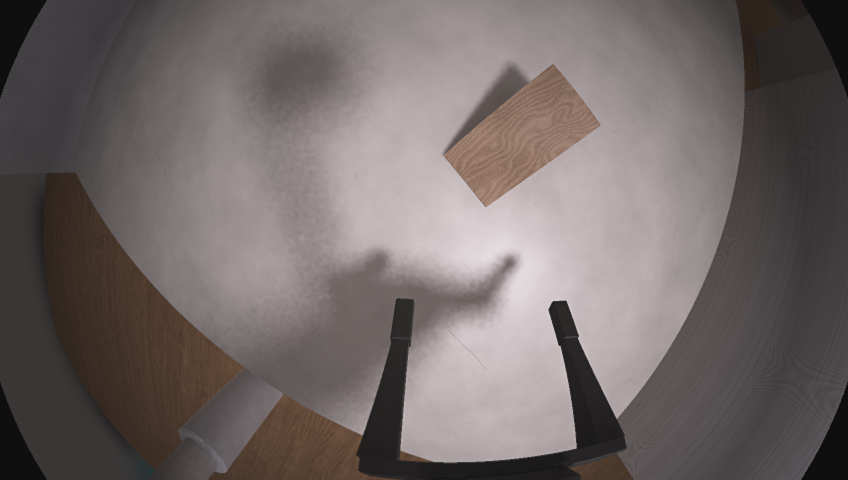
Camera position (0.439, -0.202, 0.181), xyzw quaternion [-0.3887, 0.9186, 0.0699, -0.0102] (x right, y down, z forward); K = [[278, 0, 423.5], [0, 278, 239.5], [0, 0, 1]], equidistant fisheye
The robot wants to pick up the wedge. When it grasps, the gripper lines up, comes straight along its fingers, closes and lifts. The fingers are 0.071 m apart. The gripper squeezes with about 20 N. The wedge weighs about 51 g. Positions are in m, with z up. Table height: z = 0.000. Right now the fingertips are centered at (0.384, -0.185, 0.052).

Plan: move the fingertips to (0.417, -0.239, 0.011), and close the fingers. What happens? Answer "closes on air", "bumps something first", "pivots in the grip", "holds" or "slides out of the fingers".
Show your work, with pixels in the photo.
Open fingertips: (444, 182) and (552, 190)
Their height above the table: 0.011 m
Way in: clear.
The fingers overlap it by 0.003 m from their tips.
They meet a corner or a slope.
That's too steep for friction to hold.
Answer: slides out of the fingers

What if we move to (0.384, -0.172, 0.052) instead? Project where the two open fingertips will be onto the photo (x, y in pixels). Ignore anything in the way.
(396, 319) and (532, 321)

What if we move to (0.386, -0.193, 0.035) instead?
(424, 280) and (546, 283)

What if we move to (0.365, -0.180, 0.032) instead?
(434, 318) and (548, 318)

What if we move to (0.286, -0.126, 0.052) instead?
(455, 449) and (552, 441)

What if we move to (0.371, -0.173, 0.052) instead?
(416, 334) and (546, 334)

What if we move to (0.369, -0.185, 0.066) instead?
(434, 336) and (575, 333)
